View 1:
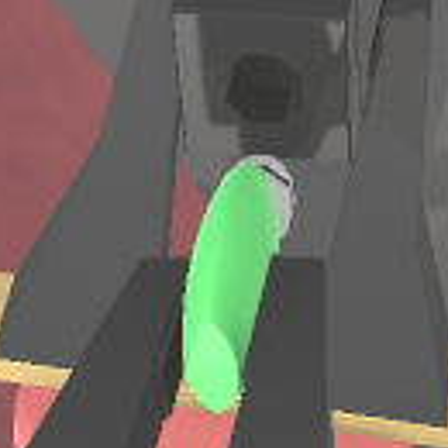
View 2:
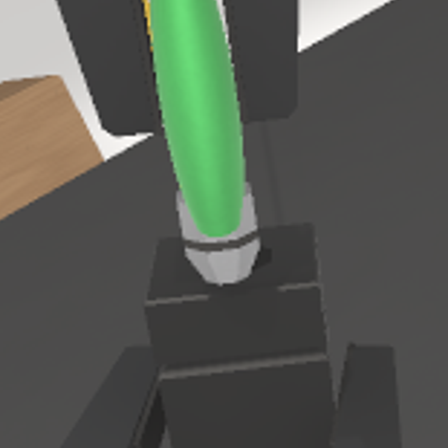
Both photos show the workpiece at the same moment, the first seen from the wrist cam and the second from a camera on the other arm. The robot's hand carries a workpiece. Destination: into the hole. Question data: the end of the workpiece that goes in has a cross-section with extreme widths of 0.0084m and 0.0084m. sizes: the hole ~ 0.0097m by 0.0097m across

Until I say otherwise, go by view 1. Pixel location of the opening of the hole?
(263, 89)
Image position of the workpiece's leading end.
(263, 170)
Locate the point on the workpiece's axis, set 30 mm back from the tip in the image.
(220, 329)
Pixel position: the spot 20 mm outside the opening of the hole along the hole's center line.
(235, 186)
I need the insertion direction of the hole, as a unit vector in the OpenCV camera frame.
[0.00, -0.62, 0.79]
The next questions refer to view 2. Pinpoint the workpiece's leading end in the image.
(227, 275)
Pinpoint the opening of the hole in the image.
(233, 259)
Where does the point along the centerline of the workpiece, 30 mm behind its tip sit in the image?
(186, 25)
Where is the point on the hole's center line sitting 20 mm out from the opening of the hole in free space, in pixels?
(209, 107)
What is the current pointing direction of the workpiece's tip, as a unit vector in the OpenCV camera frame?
[0.04, 0.89, 0.46]
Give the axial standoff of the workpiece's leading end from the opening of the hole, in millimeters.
2 mm
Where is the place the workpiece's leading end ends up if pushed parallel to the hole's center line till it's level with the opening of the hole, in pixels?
(230, 293)
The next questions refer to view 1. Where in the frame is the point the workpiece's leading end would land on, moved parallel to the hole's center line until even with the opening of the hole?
(266, 159)
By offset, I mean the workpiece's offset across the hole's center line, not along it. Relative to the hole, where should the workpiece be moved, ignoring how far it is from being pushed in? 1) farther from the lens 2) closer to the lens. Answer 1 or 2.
2
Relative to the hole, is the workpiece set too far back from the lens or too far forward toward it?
Too far back from the lens, 10 mm.
